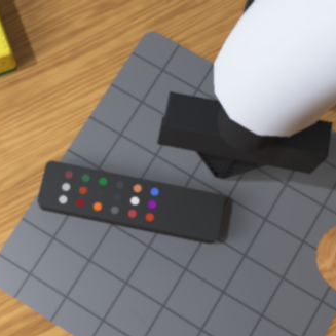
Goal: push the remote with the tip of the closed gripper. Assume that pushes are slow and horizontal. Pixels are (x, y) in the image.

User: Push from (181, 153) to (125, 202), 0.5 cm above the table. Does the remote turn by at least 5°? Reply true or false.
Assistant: false
